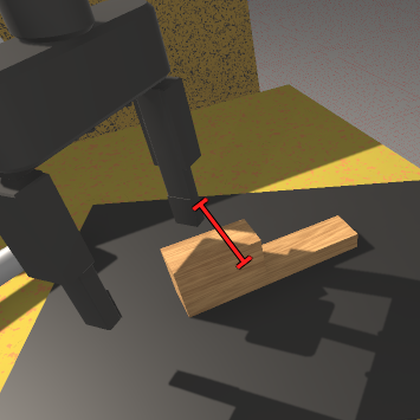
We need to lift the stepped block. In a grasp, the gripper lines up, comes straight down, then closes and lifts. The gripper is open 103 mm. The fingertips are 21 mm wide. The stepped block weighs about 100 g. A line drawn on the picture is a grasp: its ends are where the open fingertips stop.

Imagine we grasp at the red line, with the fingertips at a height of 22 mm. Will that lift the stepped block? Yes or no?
No
